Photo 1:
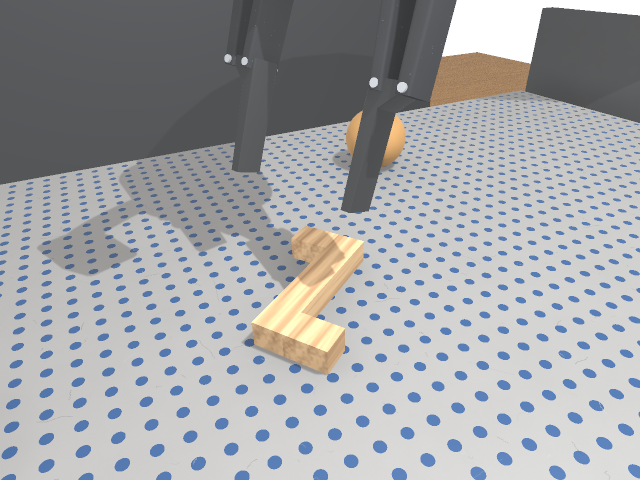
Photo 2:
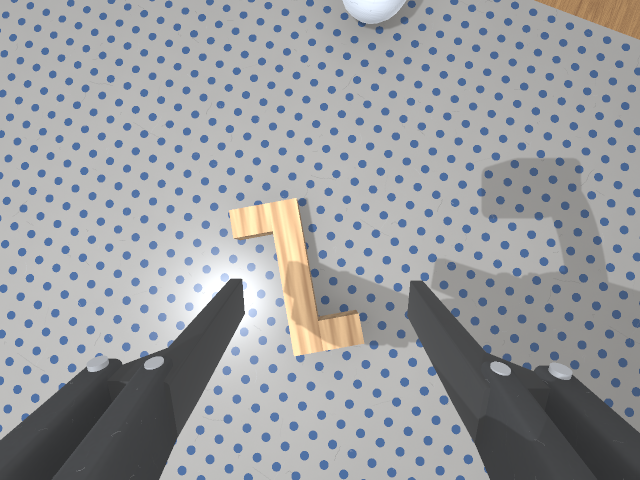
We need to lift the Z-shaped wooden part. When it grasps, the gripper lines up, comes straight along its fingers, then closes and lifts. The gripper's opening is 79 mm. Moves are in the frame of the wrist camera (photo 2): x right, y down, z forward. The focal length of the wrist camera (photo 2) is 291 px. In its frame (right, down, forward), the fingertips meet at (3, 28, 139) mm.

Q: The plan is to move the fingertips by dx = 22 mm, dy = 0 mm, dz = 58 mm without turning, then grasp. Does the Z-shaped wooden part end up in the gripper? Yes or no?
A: No

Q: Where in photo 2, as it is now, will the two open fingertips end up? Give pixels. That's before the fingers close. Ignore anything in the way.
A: (298, 279) and (414, 280)

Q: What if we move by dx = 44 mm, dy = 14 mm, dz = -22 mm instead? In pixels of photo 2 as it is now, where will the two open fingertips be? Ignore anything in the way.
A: (337, 341) and (535, 344)

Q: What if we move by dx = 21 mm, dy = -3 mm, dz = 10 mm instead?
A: (289, 287) and (444, 288)

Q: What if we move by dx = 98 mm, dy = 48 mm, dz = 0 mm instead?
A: (447, 396) and (615, 399)
